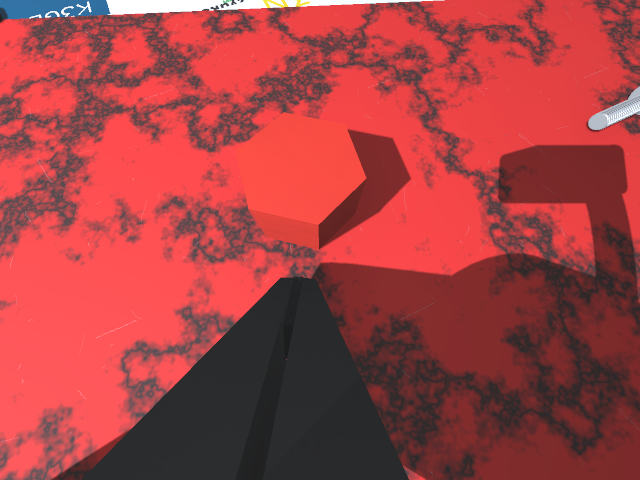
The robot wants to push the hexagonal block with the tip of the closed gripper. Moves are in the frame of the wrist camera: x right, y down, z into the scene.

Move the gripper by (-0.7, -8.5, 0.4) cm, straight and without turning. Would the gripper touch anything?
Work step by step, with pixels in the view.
Path of the gripper's tip: (298, 291) to (285, 113)
Height above the table: 1.3 cm to 3.5 cm
After 2.1 cm, a finger hits the hexagonal block at (311, 232).
Answer: Yes

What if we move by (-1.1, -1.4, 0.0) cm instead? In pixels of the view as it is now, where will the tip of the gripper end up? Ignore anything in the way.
(274, 261)

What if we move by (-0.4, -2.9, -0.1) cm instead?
(289, 229)
